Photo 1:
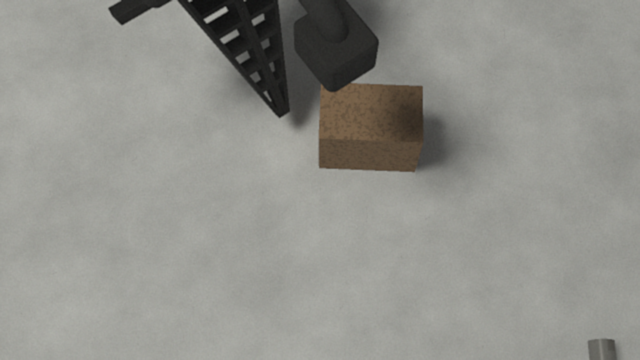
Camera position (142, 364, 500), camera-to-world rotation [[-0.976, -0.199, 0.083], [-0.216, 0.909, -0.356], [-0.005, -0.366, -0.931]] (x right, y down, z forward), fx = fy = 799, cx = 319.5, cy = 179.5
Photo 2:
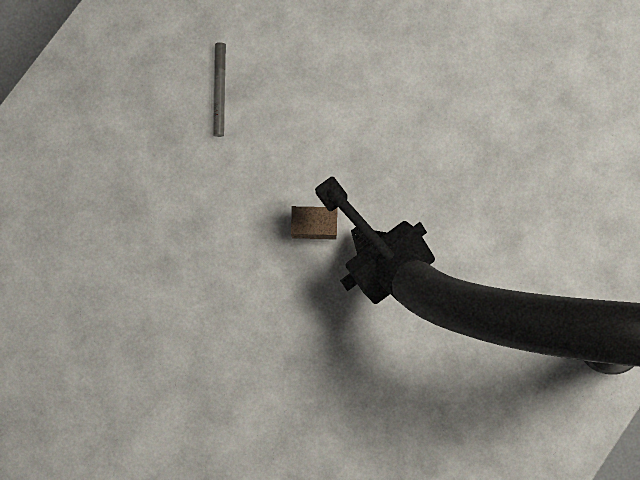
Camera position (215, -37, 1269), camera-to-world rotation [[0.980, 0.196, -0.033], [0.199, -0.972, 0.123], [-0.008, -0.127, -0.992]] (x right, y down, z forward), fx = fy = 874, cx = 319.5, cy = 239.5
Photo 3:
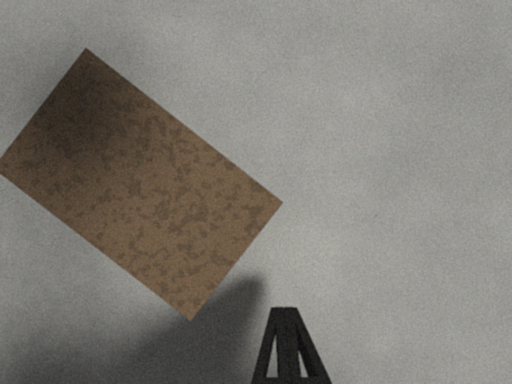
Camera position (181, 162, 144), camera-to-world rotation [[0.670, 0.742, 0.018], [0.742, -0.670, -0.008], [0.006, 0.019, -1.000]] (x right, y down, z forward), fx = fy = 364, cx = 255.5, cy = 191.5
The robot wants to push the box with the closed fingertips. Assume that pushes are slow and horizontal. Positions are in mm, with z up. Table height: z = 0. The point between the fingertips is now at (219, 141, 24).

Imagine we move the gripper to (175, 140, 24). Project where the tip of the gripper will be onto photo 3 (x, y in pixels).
(191, 216)

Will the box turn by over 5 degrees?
No
